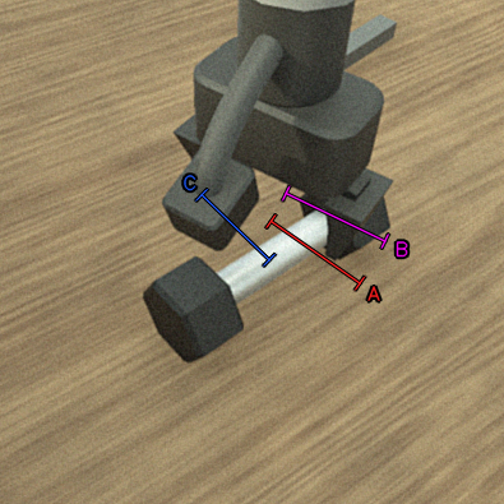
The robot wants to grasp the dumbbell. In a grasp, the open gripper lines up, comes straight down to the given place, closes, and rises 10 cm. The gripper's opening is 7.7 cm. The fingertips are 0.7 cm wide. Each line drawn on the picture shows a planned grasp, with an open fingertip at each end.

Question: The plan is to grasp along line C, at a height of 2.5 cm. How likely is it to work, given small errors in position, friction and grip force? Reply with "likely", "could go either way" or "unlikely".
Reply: unlikely
